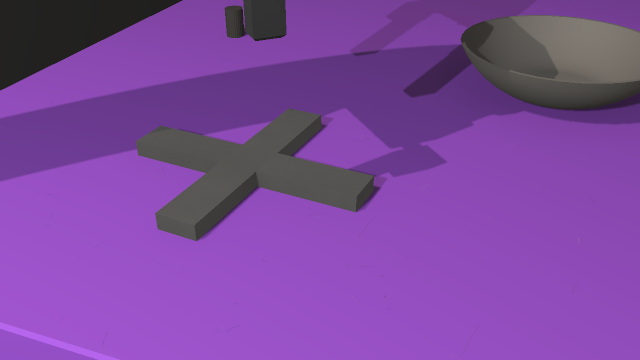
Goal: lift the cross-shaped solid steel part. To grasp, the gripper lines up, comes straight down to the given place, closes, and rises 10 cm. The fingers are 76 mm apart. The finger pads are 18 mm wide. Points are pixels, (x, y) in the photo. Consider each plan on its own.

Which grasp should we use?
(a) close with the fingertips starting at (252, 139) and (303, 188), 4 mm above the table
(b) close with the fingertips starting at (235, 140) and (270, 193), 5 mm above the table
(b)

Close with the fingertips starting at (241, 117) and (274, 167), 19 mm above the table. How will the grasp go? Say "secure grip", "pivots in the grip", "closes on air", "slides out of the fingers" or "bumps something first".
closes on air

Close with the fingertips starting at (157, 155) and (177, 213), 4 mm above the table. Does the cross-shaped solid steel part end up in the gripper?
No

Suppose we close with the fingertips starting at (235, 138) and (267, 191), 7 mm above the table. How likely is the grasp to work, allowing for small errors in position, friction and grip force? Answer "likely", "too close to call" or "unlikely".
likely

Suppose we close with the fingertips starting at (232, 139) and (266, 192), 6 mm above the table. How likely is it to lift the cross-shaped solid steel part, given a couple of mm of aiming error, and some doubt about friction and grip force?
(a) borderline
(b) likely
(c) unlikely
b

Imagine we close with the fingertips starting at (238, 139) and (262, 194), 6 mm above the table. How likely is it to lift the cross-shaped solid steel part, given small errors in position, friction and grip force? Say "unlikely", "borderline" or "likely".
likely
